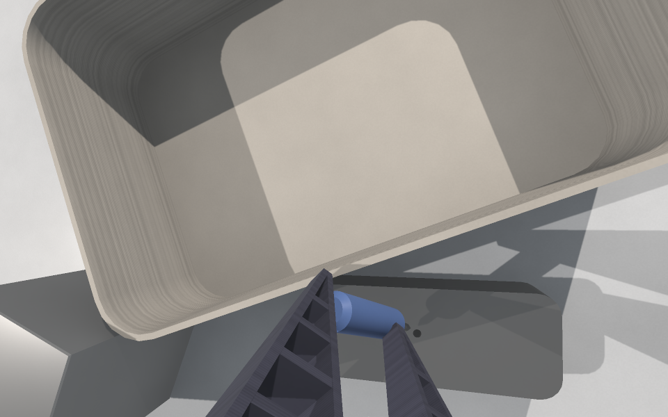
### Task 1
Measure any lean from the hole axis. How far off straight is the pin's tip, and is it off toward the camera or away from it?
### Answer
20°, away from the camera
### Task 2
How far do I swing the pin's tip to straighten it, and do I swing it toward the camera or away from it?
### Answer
20°, toward the camera
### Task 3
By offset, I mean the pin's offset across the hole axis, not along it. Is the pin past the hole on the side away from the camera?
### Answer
No
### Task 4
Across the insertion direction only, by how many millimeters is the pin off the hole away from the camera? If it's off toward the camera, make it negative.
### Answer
-3 mm
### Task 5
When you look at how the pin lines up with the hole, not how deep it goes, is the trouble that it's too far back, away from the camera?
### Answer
No
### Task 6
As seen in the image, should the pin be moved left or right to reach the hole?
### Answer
Right
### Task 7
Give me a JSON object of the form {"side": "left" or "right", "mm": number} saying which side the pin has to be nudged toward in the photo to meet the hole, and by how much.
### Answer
{"side": "right", "mm": 3}
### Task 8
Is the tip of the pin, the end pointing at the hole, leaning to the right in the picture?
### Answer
Yes
